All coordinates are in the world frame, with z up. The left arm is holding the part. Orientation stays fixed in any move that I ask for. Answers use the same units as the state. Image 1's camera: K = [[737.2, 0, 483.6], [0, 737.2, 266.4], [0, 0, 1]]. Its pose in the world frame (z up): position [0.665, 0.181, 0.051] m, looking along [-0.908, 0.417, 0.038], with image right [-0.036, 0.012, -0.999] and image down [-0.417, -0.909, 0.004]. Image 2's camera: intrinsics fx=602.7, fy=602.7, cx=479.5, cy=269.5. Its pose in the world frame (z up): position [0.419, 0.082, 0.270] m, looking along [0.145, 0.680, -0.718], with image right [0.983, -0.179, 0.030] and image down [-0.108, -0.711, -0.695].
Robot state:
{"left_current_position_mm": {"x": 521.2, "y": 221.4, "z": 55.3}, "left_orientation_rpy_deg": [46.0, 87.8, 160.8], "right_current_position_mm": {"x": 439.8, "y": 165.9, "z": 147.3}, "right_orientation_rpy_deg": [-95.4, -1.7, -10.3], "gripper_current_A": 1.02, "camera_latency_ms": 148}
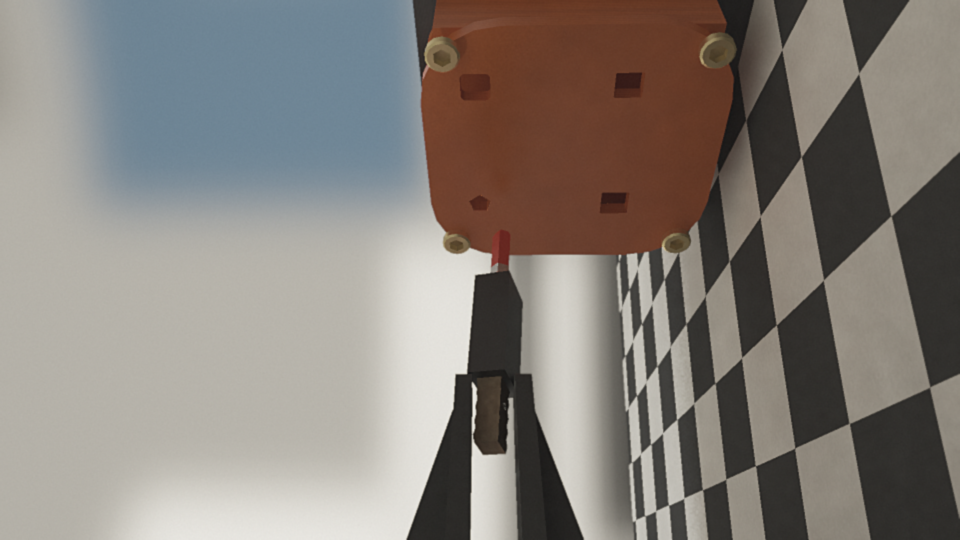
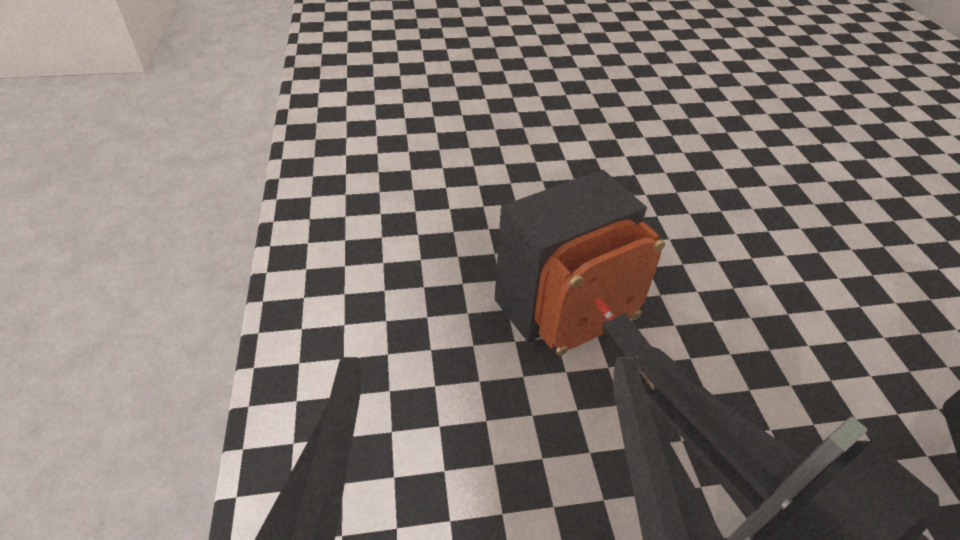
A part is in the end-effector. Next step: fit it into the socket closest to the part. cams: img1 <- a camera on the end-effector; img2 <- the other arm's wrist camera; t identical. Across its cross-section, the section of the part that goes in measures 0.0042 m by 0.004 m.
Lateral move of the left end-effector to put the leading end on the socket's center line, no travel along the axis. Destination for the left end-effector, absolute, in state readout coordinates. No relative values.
{"x": 523.4, "y": 222.2, "z": 60.6}
